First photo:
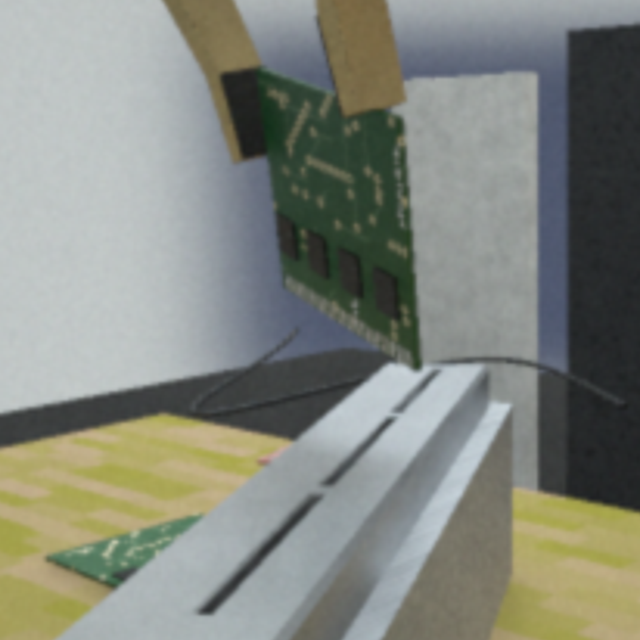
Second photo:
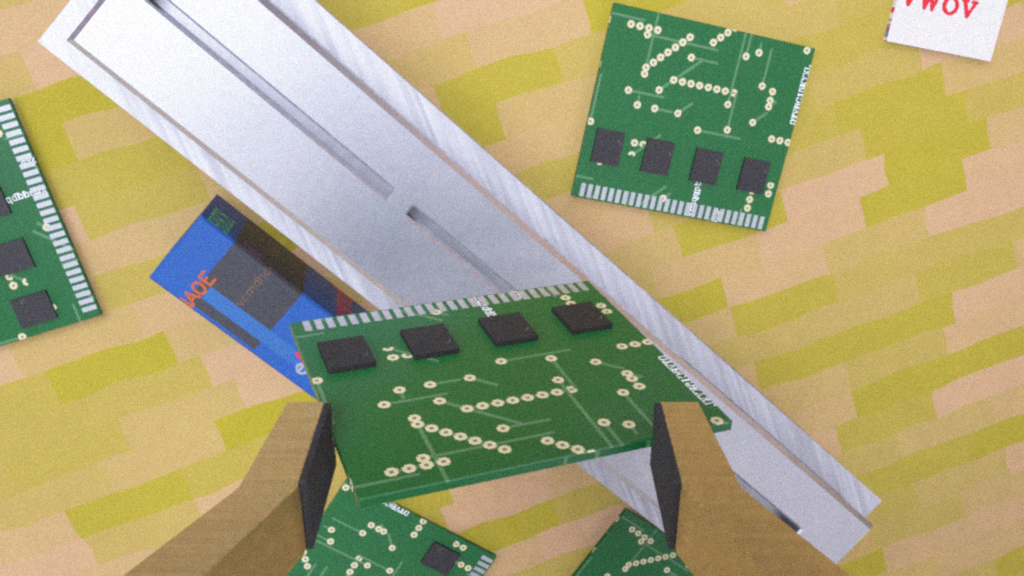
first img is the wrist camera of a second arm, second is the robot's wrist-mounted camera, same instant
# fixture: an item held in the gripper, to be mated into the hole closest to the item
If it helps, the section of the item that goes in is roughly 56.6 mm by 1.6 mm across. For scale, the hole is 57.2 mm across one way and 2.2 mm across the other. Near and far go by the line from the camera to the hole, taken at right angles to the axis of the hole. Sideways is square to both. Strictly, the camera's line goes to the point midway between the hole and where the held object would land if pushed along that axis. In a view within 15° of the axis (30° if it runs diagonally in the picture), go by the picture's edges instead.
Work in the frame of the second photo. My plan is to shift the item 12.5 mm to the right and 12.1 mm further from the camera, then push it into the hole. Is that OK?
Not yet. Swing the item's back end 7° to the left and 15° nearer to the camera, pivoting on its leading end. Roll it 43° clockwise, as seen from its back end. Then make that move, and guide it straight in.

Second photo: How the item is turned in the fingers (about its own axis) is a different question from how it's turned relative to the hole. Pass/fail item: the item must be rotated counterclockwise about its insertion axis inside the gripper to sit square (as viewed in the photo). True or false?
True

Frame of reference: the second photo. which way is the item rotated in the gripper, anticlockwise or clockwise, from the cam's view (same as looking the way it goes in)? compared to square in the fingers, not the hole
clockwise
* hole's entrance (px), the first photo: [362, 447]
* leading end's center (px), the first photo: [347, 326]
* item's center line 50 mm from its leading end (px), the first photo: [323, 92]
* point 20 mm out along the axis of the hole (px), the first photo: [359, 349]
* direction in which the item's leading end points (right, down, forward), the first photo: [0.07, 0.89, 0.45]
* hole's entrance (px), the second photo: [515, 298]
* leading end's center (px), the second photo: [446, 304]
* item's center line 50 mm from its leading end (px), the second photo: [557, 460]
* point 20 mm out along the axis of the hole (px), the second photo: [532, 327]
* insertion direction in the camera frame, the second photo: [-0.16, -0.26, 0.95]
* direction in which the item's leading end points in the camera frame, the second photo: [-0.37, -0.42, 0.83]
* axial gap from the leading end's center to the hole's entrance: 22.4 mm
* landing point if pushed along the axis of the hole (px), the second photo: [436, 273]
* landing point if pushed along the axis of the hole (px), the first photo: [350, 428]

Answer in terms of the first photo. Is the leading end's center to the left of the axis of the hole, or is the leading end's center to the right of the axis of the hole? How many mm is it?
left, 2.4 mm

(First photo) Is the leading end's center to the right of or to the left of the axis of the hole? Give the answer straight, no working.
left
